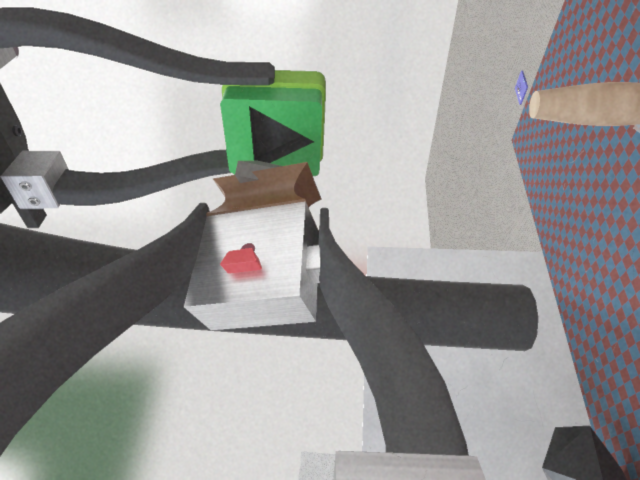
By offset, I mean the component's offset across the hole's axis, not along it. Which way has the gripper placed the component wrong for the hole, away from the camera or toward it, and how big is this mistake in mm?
Away from the camera, 6.2 mm.
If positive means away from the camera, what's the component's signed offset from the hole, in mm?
+6.2 mm
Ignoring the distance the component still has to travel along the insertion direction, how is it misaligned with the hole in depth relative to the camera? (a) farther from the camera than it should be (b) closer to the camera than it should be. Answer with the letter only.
a
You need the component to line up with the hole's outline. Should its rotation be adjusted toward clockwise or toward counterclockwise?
It should be adjusted toward clockwise.
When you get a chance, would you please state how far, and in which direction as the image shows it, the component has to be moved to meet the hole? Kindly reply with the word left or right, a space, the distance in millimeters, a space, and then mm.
left 0.9 mm
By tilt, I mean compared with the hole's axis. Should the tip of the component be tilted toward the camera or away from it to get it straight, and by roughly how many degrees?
Away from the camera, 10.8°
